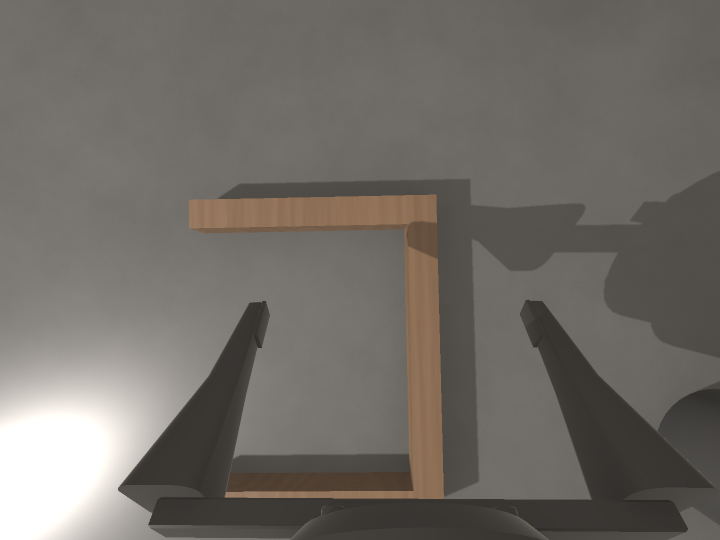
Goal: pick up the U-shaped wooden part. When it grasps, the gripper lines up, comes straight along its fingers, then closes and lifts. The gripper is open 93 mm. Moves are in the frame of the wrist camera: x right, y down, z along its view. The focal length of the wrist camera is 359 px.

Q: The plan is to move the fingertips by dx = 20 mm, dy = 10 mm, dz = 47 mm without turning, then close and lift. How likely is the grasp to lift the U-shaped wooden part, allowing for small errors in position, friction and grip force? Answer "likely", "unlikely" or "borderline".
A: likely
